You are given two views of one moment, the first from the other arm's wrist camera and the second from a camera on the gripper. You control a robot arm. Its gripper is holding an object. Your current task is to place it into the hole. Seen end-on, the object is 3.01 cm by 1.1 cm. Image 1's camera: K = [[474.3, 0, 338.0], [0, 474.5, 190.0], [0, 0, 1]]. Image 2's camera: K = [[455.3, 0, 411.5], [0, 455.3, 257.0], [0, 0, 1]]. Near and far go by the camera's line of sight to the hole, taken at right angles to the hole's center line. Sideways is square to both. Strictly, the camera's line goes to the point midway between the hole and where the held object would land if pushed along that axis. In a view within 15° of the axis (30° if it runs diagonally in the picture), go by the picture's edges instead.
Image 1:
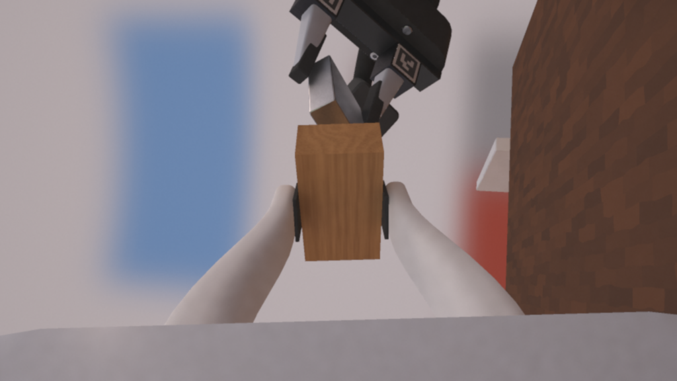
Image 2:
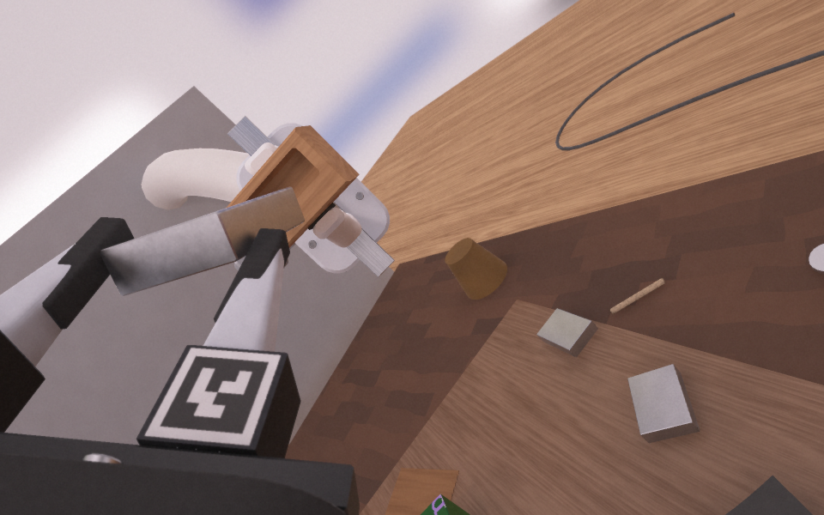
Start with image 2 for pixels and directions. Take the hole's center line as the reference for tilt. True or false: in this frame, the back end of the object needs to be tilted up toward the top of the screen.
False
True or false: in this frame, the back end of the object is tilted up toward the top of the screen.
True
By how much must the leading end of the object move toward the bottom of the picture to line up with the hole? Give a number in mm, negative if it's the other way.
-3.9
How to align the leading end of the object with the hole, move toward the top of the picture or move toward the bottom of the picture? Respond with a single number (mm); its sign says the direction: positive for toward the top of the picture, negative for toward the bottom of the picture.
+3.9
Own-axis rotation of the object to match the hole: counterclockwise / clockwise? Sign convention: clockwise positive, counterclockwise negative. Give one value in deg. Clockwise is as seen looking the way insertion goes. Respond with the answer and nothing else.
-26.7
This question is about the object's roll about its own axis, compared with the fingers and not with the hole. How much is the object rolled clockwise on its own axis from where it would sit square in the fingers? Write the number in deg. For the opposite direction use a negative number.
-21.4
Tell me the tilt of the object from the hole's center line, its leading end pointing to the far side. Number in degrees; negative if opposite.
-1.0
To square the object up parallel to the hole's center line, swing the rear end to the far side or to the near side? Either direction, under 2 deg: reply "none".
none
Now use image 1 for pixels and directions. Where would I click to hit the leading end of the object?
[341, 137]
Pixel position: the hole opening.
[332, 180]
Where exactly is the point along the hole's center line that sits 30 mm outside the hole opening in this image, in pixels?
[332, 133]
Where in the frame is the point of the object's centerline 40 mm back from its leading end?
[335, 89]
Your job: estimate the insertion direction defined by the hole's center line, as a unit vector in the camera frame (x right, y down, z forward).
[0.01, 0.61, -0.79]
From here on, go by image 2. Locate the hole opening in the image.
[278, 191]
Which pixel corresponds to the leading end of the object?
[254, 218]
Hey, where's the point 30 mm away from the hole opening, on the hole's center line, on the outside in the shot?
[240, 209]
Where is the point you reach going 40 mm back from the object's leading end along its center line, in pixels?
[170, 254]
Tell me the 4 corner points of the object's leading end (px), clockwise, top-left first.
[203, 215], [292, 185], [306, 221], [218, 249]
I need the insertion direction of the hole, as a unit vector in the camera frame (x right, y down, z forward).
[0.08, -0.31, 0.95]
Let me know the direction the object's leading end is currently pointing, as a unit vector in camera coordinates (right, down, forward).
[0.12, -0.28, 0.95]
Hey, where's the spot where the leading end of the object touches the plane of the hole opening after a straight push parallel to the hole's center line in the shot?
[283, 202]
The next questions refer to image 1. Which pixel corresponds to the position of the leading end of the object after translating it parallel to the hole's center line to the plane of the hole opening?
[342, 175]
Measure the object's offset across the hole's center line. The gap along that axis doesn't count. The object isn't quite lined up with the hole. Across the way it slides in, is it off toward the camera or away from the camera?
toward
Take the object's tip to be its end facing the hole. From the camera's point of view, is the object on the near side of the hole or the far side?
The near side.
